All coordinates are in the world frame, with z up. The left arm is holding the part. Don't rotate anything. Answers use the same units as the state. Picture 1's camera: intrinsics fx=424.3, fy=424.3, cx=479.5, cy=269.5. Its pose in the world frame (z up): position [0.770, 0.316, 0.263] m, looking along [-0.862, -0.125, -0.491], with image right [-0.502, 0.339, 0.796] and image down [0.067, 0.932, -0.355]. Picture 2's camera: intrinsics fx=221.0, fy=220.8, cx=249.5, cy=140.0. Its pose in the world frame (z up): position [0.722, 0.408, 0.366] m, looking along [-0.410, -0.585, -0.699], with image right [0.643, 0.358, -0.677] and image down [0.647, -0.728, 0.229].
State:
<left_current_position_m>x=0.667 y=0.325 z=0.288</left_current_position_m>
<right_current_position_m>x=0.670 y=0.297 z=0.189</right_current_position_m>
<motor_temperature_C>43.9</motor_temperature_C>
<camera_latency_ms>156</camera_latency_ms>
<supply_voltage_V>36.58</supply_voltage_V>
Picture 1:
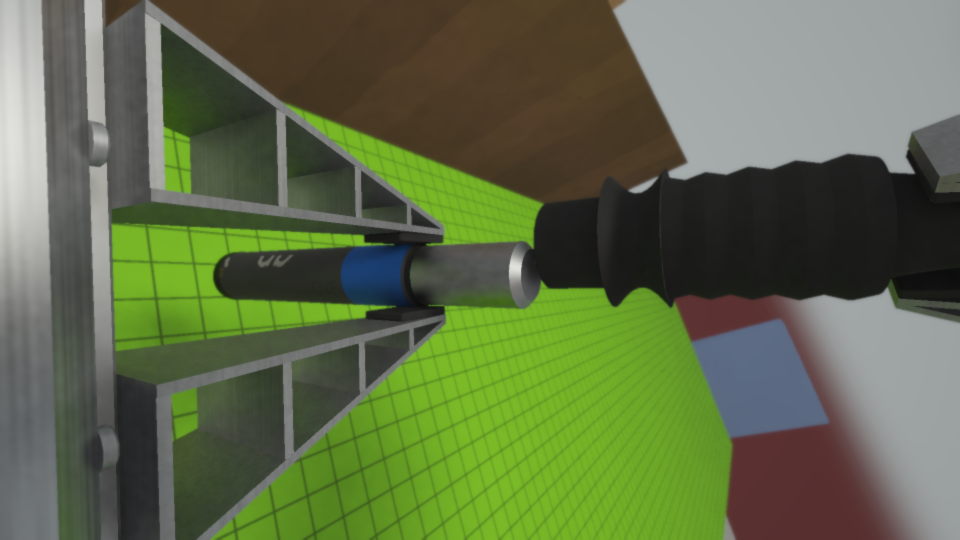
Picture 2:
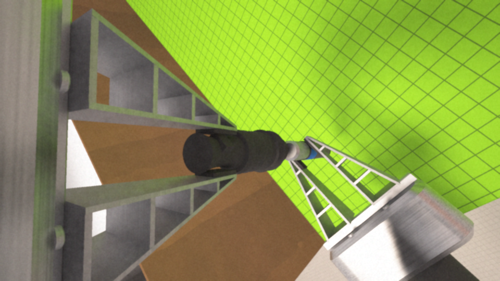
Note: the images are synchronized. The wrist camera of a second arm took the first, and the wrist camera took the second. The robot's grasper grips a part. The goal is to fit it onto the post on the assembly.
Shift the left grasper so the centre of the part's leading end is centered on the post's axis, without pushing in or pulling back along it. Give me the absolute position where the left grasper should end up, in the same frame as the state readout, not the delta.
x=0.675 y=0.331 z=0.286
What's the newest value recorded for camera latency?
156 ms
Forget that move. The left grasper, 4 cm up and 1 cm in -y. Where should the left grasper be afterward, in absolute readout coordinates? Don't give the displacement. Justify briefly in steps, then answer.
Now at x=0.667 y=0.325 z=0.288
Move by x=0.000 y=-0.010 z=0.040
x: 0.667 + 0.000 = 0.667
y: 0.325 - 0.010 = 0.315
z: 0.288 + 0.040 = 0.328
So: x=0.667 y=0.315 z=0.328
